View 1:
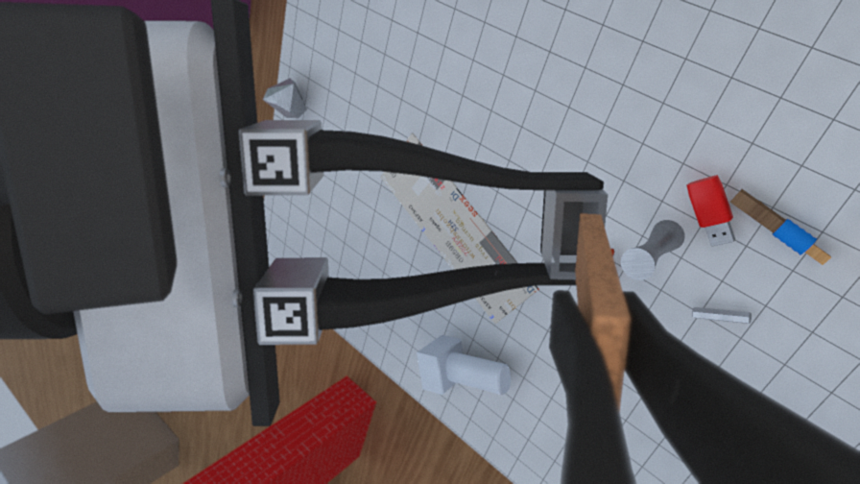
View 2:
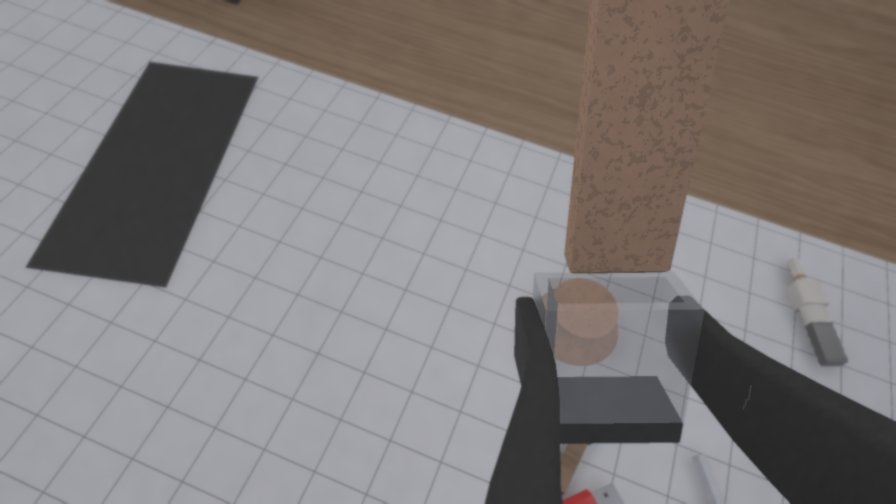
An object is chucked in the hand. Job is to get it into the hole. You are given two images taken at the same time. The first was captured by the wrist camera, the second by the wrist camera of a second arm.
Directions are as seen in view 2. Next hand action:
Swing the object's back end 2 deg left and 8 deg to the far side, pivoting on its tip. Move the object 2.0 mm to the near side. Then slide it straight in.
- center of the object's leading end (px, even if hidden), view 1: [587, 242]
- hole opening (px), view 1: [578, 237]
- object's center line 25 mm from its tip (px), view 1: [592, 272]
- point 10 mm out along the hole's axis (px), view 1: [585, 248]
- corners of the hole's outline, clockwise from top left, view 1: [564, 201], [598, 202], [592, 272], [558, 271]
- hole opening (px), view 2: [613, 289]
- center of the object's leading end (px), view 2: [615, 267]
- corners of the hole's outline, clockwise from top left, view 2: [548, 278], [665, 277], [685, 302], [557, 303]
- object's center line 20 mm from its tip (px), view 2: [632, 156]
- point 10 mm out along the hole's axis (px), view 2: [620, 234]
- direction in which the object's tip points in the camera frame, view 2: [0.01, 0.85, 0.52]
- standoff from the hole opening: 3.2 mm
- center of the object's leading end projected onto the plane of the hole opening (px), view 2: [613, 284]
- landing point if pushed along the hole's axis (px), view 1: [585, 239]
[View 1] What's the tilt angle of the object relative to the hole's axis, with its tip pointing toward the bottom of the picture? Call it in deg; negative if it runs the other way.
0
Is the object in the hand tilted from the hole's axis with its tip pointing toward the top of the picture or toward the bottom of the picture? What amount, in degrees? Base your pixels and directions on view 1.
0 deg
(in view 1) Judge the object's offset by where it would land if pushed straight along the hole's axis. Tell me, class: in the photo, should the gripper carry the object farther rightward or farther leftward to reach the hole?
It should carry it farther leftward.
